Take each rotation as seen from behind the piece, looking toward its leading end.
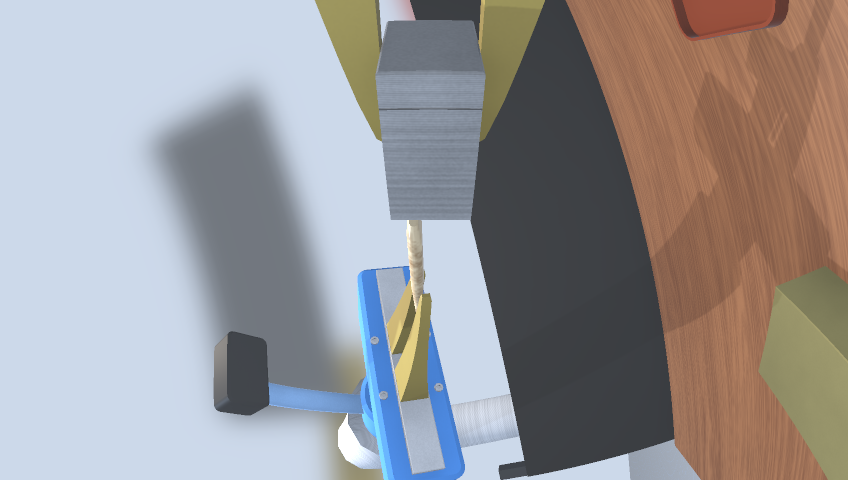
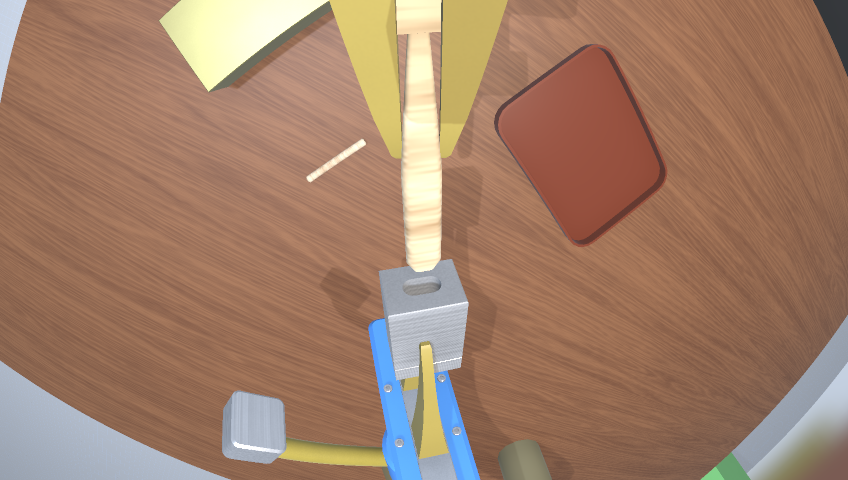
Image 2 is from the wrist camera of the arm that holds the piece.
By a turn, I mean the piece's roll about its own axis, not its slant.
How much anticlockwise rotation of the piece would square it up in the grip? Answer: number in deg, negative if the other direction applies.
-12
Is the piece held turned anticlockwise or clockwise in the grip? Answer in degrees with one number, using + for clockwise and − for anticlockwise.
-12
